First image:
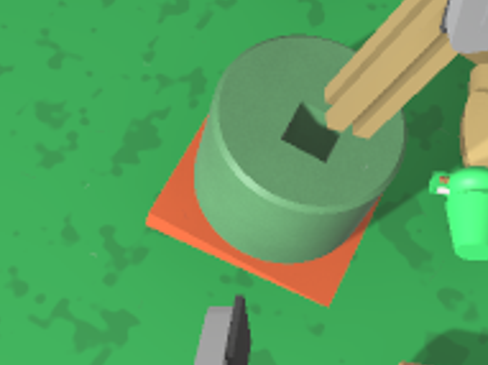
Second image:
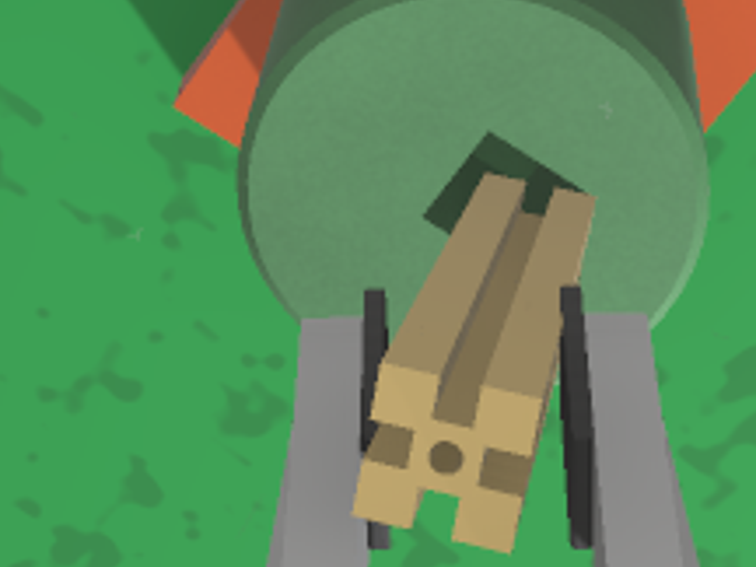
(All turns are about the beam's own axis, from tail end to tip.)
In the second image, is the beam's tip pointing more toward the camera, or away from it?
Away

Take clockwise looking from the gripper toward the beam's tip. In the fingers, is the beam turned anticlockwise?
No

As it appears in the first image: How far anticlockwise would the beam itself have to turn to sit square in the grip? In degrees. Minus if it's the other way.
12
